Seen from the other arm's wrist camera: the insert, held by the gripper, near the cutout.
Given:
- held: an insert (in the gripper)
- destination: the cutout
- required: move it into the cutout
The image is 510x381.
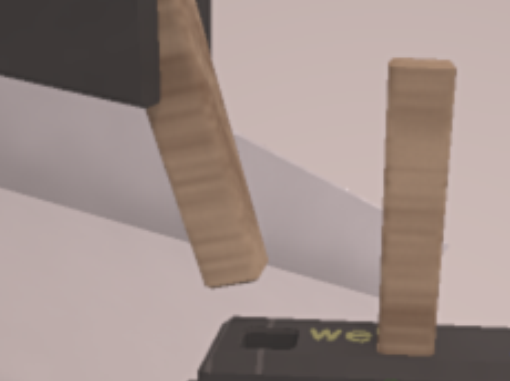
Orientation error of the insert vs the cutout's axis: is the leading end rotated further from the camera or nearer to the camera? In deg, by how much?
0.9 deg further
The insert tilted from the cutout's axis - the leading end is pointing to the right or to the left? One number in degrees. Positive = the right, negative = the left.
13.4
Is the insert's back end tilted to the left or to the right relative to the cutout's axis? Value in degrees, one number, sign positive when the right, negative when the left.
-13.4
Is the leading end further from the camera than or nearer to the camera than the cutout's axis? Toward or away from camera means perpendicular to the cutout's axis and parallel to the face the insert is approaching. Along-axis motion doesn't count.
Further
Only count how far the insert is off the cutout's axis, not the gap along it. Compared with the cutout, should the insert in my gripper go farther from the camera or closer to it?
It should go closer to the camera.
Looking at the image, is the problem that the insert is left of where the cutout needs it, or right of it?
It's left of it.
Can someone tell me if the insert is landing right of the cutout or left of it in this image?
It's landing left of it.
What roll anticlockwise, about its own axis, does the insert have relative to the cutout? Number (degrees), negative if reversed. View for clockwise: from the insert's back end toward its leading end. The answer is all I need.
-3.6
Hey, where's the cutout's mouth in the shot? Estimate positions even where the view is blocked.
[269, 338]
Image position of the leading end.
[238, 276]
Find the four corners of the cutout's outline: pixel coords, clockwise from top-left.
[245, 326], [300, 328], [294, 350], [235, 347]
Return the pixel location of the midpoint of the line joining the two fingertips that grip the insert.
[177, 4]
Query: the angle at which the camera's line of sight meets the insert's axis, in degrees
72.4
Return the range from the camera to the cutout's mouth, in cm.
11.8 cm
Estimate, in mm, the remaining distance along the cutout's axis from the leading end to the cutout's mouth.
9 mm
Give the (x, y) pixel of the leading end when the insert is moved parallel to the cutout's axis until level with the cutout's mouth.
[241, 334]
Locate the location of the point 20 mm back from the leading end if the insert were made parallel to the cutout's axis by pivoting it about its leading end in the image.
[229, 128]
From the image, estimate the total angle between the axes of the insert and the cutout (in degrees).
13.4
